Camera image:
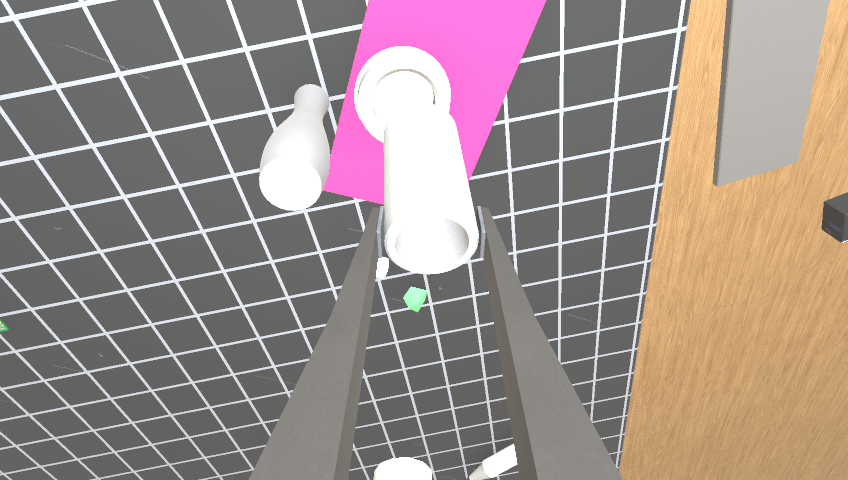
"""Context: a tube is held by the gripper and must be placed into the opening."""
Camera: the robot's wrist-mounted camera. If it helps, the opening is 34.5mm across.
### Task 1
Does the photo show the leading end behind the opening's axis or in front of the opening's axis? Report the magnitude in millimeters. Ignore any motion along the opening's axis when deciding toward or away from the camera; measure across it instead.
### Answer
In front, 2 mm

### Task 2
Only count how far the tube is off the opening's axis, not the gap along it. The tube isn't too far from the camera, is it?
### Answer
No, it isn't.

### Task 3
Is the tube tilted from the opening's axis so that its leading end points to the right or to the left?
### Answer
Right

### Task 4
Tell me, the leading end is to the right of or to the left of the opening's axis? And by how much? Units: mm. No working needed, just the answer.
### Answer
Right, 4 mm

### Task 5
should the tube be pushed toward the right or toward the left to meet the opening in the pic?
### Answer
toward the left

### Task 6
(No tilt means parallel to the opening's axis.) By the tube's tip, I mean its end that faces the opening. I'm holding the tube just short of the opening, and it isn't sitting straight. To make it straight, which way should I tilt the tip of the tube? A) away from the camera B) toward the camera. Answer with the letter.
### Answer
A

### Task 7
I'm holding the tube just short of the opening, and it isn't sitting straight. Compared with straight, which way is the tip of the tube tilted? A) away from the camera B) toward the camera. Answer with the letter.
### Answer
B
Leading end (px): [420, 136]
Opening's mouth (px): [404, 104]
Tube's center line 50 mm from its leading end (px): [428, 209]
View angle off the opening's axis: 19°
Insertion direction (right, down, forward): [-0.11, -0.57, 0.82]
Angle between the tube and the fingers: 12°
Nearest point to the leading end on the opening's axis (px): [413, 143]
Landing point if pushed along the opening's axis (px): [410, 98]
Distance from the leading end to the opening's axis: 4 mm
